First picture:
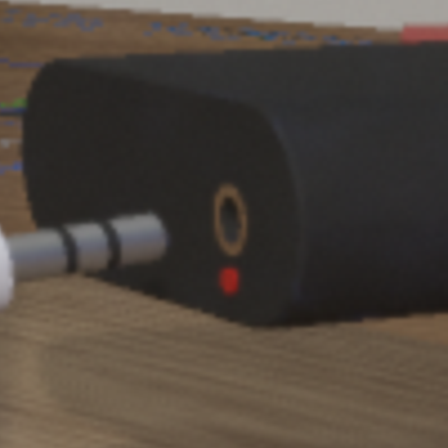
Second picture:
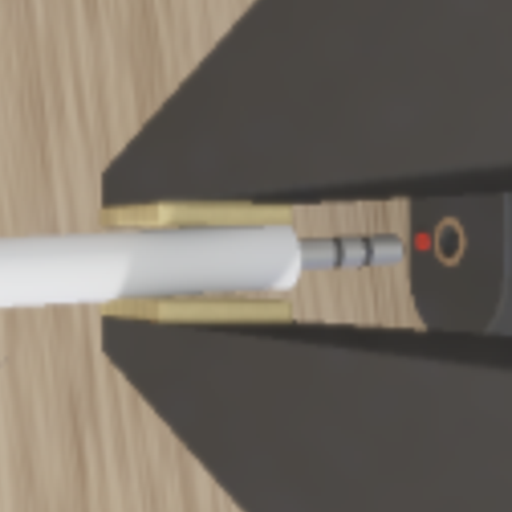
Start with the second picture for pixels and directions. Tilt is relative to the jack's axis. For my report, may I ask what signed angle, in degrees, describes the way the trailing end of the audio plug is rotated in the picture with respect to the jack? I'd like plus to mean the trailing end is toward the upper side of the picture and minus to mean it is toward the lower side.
-3°
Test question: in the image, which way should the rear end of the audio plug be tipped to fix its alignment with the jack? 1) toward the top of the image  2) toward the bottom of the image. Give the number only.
1
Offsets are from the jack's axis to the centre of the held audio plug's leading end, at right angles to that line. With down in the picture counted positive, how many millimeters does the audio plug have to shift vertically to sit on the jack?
-1 mm
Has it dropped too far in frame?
Yes
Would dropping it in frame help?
No
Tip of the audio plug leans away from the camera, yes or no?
No
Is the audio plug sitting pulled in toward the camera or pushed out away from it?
Pushed out away from the camera, 1 mm.
